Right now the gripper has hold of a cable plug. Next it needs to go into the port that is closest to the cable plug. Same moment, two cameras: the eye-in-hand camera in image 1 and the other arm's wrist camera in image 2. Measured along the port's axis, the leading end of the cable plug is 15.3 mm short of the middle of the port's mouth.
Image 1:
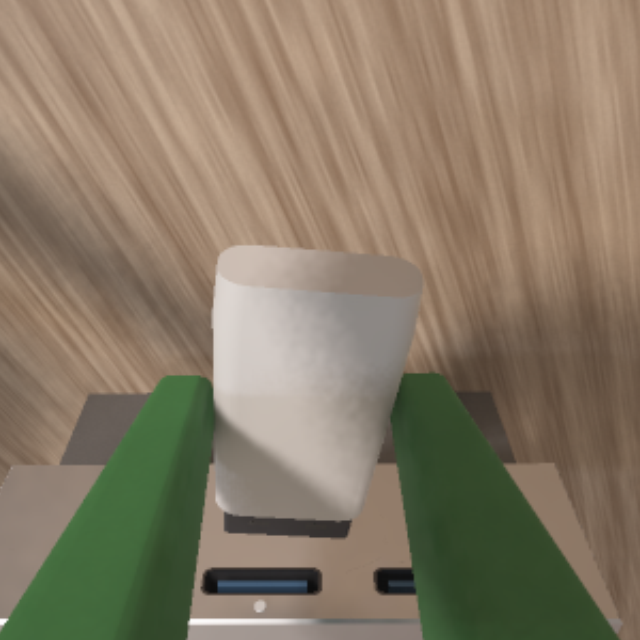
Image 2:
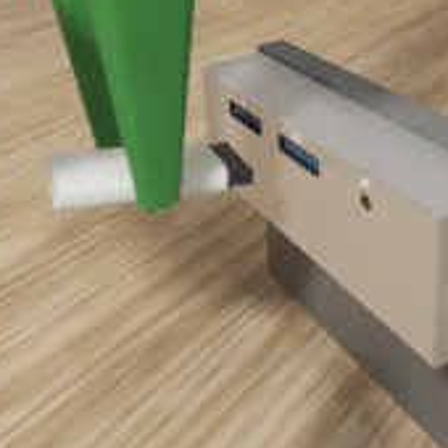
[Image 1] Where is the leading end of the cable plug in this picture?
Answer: (286, 525)
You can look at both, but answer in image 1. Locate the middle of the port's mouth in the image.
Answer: (261, 581)
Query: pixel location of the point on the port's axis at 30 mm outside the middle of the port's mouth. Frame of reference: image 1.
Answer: (251, 458)
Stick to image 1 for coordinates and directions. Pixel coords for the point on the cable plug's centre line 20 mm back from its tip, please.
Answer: (297, 445)
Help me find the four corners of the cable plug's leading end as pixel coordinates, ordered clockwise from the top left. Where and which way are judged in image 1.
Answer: (225, 510), (346, 516), (348, 539), (223, 533)
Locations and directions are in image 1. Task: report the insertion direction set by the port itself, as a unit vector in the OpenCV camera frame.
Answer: [0.01, 0.76, 0.65]
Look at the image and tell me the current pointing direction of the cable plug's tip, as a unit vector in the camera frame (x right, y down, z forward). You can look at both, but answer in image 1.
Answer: [-0.09, 0.66, 0.75]
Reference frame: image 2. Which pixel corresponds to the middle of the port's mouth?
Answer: (297, 154)
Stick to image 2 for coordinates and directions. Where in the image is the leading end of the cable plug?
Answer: (239, 162)
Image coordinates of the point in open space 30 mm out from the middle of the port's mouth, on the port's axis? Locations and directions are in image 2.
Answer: (196, 185)
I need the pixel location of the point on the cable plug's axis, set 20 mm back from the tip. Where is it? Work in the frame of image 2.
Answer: (166, 170)
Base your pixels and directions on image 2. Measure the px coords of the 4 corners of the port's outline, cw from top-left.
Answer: (278, 133), (318, 160), (318, 177), (278, 148)
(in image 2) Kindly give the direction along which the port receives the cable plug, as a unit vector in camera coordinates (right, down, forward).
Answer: [0.87, -0.19, 0.45]
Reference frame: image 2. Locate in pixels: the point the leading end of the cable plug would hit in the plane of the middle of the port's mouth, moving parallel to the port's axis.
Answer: (288, 147)
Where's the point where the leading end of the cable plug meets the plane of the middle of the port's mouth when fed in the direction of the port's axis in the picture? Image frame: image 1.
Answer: (288, 581)
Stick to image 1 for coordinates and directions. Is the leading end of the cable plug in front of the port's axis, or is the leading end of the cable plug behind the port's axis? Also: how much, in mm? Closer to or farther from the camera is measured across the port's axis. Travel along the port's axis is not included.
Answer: In front, 0.5 mm
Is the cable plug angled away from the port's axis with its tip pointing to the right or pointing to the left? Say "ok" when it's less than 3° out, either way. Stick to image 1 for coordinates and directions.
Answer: Left
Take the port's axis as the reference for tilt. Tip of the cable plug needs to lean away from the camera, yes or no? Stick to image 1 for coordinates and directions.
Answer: No
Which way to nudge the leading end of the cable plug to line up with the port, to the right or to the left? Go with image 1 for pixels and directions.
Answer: Left
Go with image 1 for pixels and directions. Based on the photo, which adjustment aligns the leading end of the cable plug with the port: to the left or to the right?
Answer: Left
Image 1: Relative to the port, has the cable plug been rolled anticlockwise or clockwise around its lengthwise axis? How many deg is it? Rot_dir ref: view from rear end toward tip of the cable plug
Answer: Anticlockwise, 1°
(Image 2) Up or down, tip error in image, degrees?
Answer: Down 10°
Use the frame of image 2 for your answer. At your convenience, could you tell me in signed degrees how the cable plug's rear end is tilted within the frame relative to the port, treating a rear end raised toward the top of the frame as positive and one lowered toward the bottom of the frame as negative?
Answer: +10°
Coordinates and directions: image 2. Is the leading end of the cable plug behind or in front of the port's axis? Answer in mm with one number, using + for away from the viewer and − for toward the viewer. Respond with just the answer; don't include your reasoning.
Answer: +4.0
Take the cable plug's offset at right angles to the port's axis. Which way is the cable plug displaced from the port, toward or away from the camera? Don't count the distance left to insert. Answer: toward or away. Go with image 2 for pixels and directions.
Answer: away
